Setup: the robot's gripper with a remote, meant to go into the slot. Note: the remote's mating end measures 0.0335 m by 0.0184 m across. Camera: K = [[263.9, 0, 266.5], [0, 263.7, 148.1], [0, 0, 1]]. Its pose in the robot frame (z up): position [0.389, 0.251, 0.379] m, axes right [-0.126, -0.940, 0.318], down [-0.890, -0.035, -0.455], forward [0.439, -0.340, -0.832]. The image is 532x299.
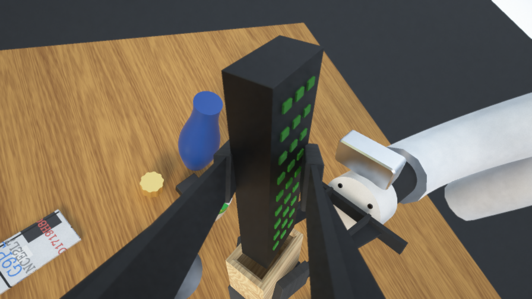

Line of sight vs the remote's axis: 27 degrees
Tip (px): (269, 239)
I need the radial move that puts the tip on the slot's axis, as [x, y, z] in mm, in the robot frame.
[-2.2, 2.5, 0.2]
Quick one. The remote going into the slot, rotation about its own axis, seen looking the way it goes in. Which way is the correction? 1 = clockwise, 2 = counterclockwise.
1
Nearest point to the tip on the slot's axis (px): (266, 243)
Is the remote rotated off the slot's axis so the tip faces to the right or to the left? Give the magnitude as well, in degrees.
0 degrees
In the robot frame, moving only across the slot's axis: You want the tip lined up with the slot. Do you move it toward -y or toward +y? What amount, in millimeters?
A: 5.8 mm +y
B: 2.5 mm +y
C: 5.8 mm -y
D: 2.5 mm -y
B
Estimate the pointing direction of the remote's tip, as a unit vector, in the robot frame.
[-0.33, -0.25, -0.91]
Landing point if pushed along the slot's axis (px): (269, 243)
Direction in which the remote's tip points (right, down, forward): [-0.01, 0.72, 0.69]
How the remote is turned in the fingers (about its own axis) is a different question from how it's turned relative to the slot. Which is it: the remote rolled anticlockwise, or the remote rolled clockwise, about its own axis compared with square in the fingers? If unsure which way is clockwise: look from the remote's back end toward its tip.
Clockwise
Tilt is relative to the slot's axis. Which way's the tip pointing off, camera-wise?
Away from the camera.
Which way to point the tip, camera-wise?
Toward the camera.
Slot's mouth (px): (266, 246)
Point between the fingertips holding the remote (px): (272, 160)
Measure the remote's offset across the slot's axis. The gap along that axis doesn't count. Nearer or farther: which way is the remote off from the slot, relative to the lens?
Farther
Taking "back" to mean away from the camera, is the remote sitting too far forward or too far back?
too far back
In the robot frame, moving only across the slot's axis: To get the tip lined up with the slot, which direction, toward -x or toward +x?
-x
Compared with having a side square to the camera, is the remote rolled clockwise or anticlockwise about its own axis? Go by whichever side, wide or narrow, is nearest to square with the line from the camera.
Clockwise
